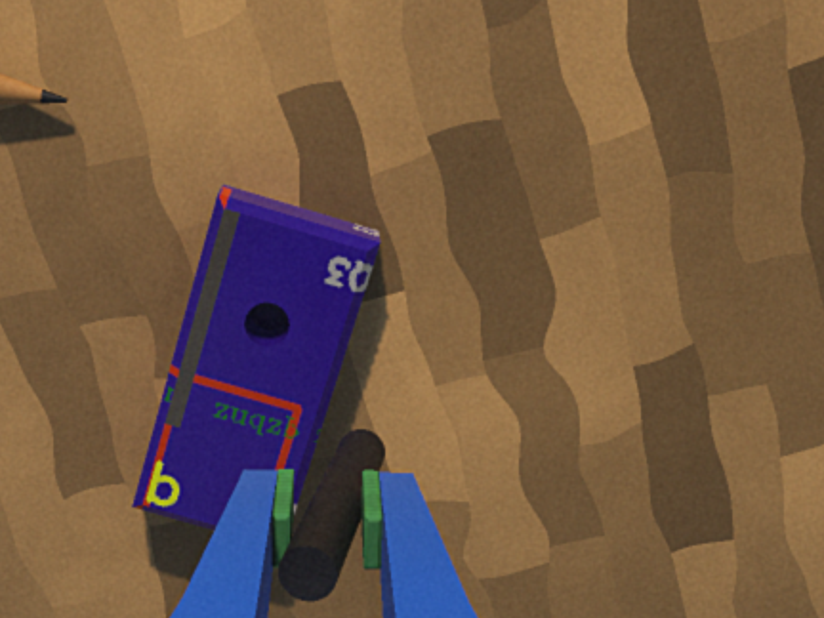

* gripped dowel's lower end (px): (361, 451)
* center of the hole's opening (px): (266, 324)
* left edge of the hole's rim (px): (244, 323)
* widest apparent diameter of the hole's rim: 45 px
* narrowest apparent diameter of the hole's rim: 43 px
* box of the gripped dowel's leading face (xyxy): [338, 428, 385, 473]
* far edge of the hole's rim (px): (265, 346)
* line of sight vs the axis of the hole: 14°
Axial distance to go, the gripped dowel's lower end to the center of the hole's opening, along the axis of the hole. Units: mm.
Can't tell exactly from nearly end-on: probably 18 to 42 mm. A look from the side would settle it.
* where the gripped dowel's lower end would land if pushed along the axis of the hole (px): (358, 382)
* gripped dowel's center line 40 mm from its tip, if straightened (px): (367, 560)
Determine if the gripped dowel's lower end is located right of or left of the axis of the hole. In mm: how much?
right, 16.8 mm
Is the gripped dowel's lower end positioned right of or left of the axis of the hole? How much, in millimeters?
right, 16.8 mm
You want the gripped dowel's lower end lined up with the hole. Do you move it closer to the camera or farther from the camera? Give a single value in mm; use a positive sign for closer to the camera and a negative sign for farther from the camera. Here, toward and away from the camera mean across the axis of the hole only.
9.5
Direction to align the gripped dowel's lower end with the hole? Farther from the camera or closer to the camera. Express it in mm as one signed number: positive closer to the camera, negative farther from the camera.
9.5
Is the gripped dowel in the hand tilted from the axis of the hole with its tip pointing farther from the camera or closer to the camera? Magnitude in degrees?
0°
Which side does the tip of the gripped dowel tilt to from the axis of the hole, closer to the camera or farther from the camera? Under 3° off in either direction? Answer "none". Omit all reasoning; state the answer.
none
